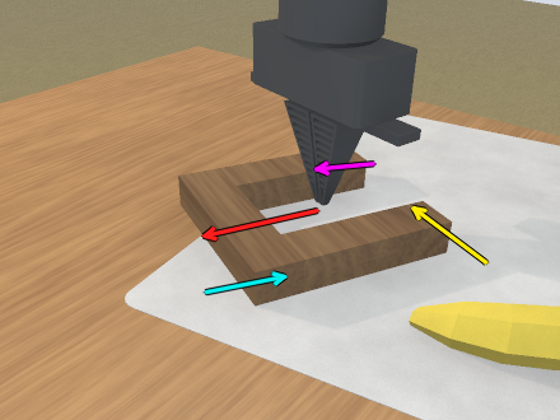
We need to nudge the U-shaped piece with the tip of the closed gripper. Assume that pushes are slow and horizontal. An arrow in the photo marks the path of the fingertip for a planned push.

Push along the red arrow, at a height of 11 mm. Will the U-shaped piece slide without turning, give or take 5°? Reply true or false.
true
